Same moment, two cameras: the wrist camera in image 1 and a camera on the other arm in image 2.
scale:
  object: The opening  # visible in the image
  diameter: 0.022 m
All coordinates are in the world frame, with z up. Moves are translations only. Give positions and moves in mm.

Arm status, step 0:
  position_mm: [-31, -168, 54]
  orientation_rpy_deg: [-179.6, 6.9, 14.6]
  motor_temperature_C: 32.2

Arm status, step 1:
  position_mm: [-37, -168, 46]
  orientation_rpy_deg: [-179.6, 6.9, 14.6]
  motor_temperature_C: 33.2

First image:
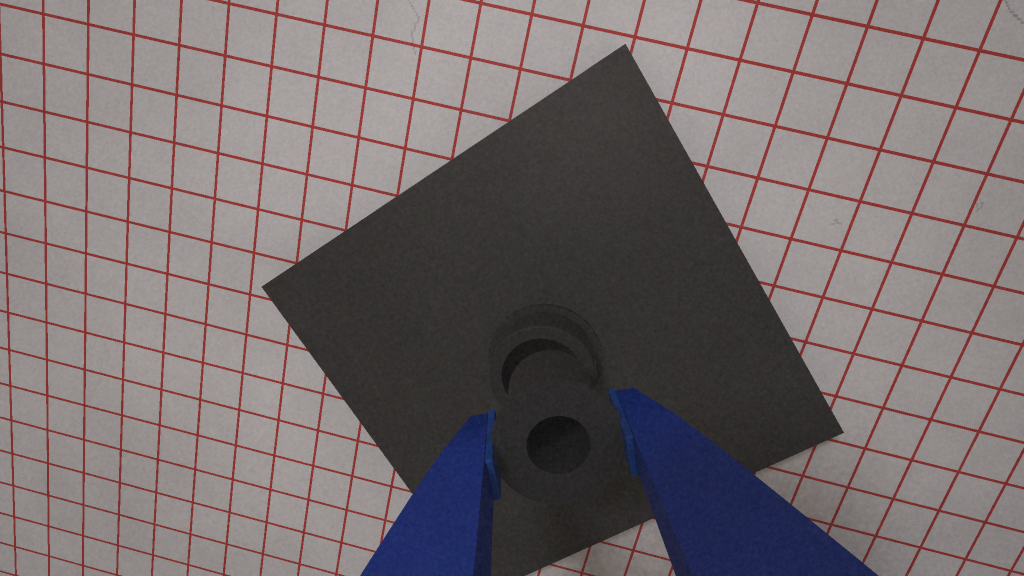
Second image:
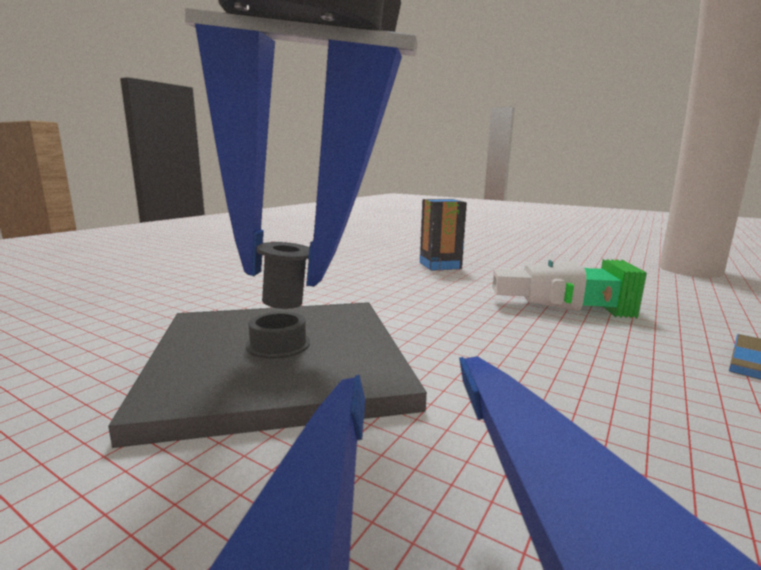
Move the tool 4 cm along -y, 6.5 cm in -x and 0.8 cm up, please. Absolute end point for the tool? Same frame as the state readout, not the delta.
[-102, -208, 54]
